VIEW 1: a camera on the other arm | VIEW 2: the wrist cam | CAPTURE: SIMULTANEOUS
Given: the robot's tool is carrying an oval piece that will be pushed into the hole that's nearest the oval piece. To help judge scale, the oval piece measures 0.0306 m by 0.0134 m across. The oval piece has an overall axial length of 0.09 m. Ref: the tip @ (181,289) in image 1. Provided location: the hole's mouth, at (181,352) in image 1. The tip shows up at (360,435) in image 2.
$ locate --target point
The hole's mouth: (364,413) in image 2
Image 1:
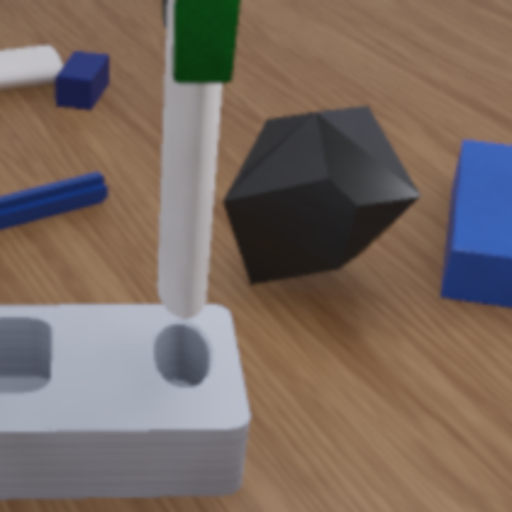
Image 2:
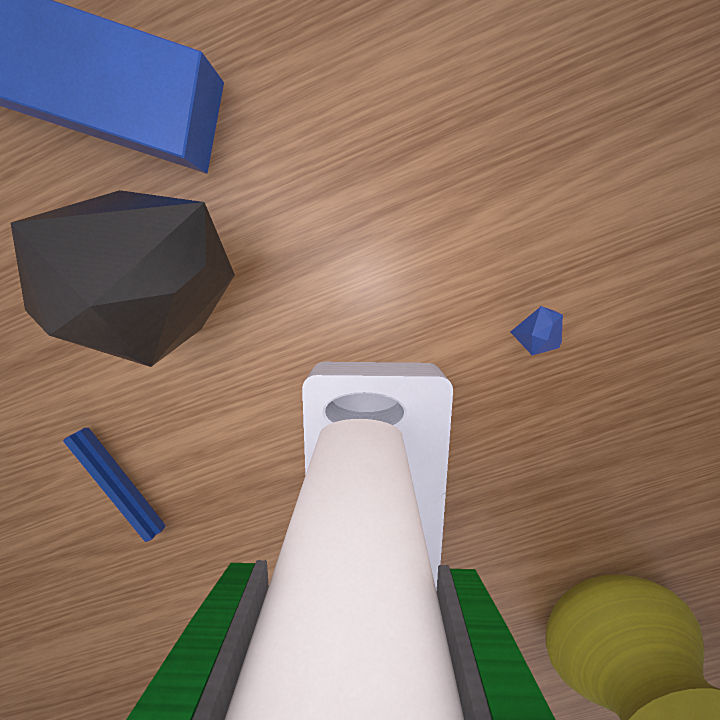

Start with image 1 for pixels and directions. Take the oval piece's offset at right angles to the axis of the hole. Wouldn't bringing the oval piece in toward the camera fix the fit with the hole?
Yes
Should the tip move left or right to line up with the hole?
Right
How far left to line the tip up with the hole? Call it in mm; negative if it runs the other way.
-0.9
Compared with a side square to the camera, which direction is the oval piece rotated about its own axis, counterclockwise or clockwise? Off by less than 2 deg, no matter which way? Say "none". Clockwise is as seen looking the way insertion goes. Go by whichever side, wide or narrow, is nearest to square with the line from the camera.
Counterclockwise
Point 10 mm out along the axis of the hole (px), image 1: (183,322)
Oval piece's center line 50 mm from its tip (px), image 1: (191,106)
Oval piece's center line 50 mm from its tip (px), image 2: (355,538)
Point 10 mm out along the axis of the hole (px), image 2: (364,422)
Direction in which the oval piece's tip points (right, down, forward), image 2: [0.03, -0.23, 0.97]
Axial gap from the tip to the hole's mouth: 19.8 mm
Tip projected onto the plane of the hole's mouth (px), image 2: (362,414)
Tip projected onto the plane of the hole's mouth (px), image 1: (178,350)
